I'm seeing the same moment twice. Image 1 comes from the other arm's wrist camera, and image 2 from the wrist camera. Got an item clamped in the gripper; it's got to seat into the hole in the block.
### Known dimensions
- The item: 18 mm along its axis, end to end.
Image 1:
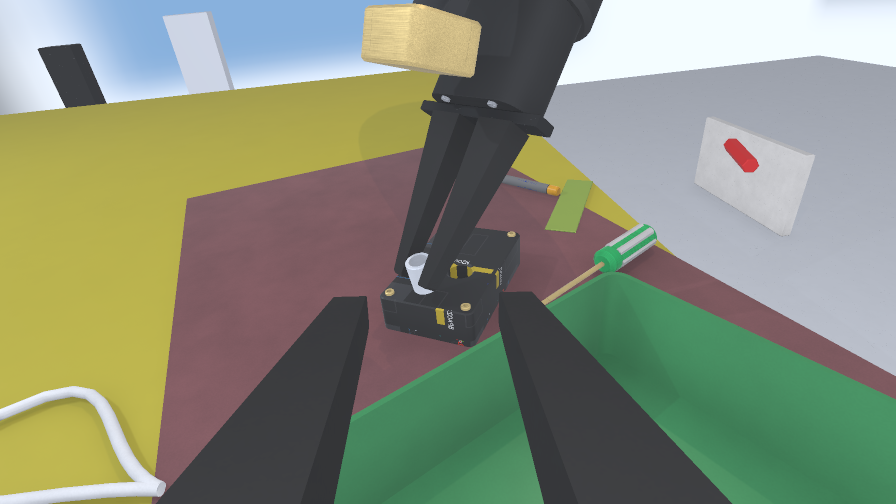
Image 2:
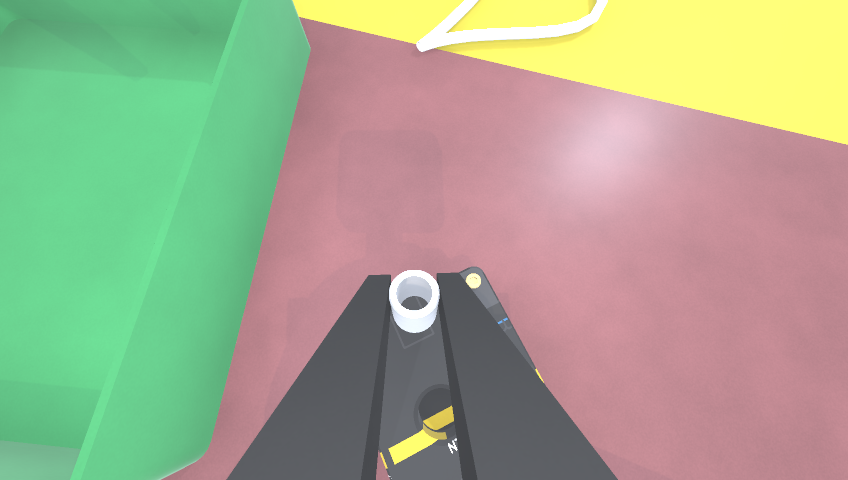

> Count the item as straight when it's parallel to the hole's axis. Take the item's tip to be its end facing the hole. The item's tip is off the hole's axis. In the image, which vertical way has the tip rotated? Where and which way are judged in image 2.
Down

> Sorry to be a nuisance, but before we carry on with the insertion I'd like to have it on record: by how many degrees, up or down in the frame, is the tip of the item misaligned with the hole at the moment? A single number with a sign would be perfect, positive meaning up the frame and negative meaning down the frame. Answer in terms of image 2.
-10°

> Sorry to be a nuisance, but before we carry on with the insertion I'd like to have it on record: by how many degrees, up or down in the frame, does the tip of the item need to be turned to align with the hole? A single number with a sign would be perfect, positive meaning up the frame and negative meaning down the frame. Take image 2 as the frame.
+10°

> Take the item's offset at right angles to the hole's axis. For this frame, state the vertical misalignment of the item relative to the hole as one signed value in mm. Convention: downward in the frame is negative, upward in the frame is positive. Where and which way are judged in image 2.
+32.8 mm

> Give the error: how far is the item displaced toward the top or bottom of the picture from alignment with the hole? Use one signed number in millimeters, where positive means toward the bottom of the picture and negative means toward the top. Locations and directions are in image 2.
-32.8 mm

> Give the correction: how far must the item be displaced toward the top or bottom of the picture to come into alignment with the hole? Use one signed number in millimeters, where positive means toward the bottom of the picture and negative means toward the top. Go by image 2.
+32.8 mm

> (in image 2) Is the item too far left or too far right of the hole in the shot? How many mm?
Left, 8.9 mm
